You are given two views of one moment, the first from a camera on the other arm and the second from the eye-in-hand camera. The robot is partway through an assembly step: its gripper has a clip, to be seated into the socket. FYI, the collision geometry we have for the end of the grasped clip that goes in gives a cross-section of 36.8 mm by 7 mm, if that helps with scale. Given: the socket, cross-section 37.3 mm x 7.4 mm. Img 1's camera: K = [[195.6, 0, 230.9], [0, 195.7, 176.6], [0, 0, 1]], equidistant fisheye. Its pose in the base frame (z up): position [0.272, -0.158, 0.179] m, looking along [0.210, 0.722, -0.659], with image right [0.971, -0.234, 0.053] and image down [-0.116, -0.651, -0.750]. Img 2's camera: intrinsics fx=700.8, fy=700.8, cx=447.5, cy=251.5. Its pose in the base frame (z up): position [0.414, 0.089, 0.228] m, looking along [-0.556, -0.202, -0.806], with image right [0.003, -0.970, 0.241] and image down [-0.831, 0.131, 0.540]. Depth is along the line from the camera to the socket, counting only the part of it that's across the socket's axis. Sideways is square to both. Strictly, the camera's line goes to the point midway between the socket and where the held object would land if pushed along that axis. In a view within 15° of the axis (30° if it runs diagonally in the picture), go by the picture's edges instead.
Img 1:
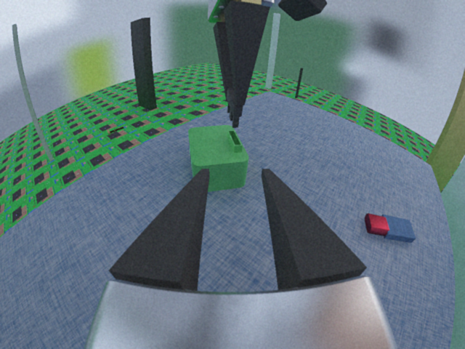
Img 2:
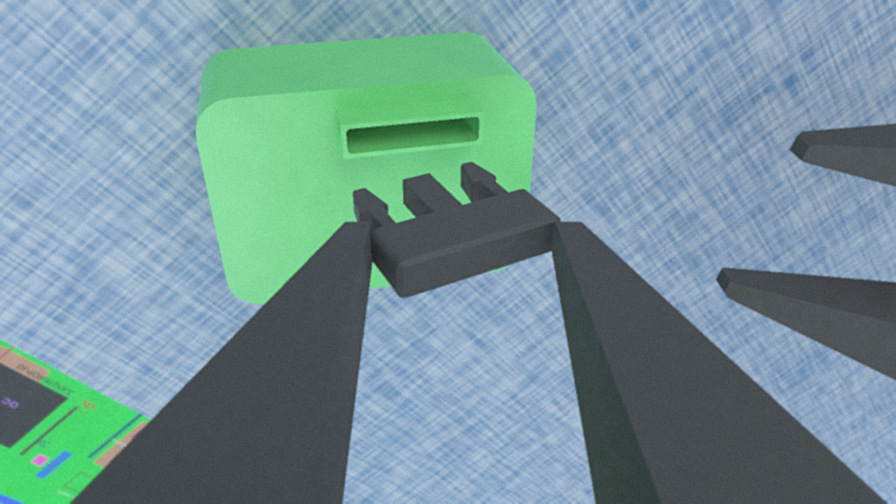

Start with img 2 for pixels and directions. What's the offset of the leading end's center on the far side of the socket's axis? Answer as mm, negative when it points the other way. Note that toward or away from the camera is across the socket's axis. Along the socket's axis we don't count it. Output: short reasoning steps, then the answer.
Img 2: leading end at [415, 187], socket at [414, 135]
Img 1: leading end at [232, 119], socket at [234, 137]
Let g be the gap along the axis, d the offset away from img 2's camera, and s the offset to the right in img 2
s ≈ -5.6 mm
In img 2 it looks 11.6 mm out along the axis: 0.45 g + 0.89 d + 0.03 s = 11.6
In img 1 it looks 22.8 mm out along the axis: 0.87 g - 0.3 d - 0.39 s = 22.8
Solving: g = 24.1 mm, d = 1.1 mm
Answer: 1.1
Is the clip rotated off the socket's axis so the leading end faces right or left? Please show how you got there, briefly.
Leading end at [415, 187]
30 mm back along its center line: [475, 248]
If it were straight, that would be at [443, 252]
The difference has a component of 30.7 px right
At about 4.62 px/mm, that's 30.7 / 4.62 = 6.6 mm
Its rear end leans asin(6.6 / 30) = 13° that way, so its leading end points left
Answer: Left
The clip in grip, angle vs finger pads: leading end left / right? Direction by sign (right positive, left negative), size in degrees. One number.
-28
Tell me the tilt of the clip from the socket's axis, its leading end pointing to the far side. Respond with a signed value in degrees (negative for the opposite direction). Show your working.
Leading end at [415, 187]
30 mm back along its center line: [475, 248]
If it were straight, that would be at [443, 252]
The difference has a component of 12.8 px to the far side
At about 3.71 px/mm, that's 12.8 / 3.71 = 3.5 mm
Its rear end leans asin(3.5 / 30) = 7° that way, so its leading end points to the near side
Answer: -7
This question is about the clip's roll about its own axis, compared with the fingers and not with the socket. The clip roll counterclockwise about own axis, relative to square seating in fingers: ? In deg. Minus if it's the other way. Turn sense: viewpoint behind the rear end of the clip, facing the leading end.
-1
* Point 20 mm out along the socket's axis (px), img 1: [235, 123]
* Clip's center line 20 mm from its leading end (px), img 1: [233, 106]
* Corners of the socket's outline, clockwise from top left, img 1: [228, 131], [233, 130], [241, 144], [235, 145]
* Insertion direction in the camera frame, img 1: [-0.05, 0.75, 0.66]
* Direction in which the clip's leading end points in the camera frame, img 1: [-0.08, 0.56, 0.82]
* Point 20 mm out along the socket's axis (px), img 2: [430, 167]
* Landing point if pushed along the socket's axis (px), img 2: [397, 146]
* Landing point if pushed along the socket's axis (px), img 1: [231, 135]
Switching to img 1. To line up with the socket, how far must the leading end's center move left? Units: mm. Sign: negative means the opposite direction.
-4.2
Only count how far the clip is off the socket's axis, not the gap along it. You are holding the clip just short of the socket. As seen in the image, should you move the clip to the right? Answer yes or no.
Yes
